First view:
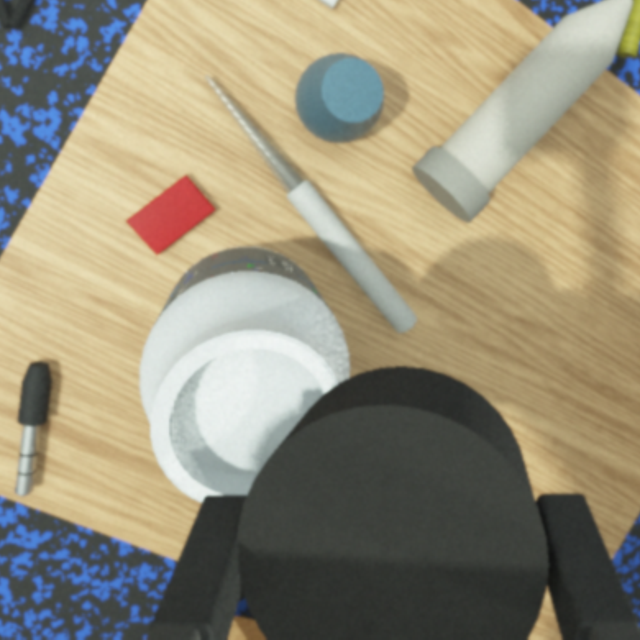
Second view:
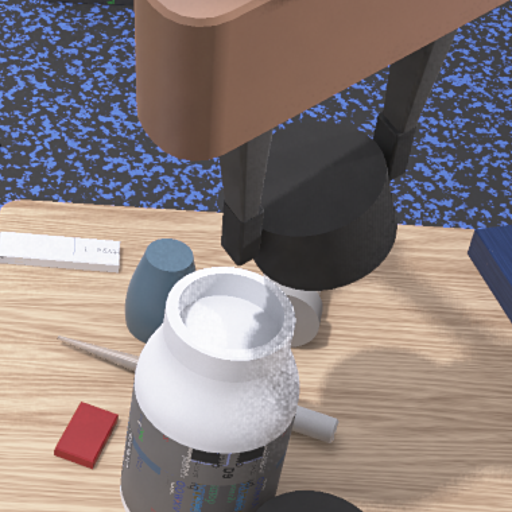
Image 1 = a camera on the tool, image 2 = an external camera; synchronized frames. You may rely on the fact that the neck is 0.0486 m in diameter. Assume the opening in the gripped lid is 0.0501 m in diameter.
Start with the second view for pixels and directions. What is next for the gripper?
Swing the gripped lid's tail end 18 degrees to the right and 10 degrees away from the viewer, pivoting on its leading end. Move the gripped lid 26.9 mm to the left and 18.5 mm toward the viewer. Then slide it straight on.
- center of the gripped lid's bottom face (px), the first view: [403, 487]
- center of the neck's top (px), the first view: [251, 423]
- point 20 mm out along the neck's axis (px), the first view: [253, 459]
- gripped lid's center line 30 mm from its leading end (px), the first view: [388, 558]
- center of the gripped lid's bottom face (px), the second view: [322, 233]
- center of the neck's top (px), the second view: [231, 310]
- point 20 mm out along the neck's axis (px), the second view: [238, 271]
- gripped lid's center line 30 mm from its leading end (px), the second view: [309, 177]
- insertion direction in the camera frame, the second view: [-0.11, 0.74, 0.66]
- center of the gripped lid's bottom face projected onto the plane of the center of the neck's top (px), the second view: [308, 292]
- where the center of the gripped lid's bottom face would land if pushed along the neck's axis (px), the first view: [374, 430]

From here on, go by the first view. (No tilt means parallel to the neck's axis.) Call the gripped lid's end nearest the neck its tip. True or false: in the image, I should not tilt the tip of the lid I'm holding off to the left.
False

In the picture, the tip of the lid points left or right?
right
